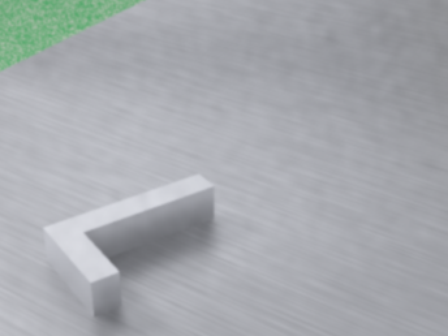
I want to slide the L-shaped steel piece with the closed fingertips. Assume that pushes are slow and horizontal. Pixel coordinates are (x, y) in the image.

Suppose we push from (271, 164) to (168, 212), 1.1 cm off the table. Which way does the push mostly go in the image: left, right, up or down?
left

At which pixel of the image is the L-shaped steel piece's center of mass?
(119, 237)

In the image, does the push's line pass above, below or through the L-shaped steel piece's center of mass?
Through it

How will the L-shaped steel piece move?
It slides along with almost no turn.
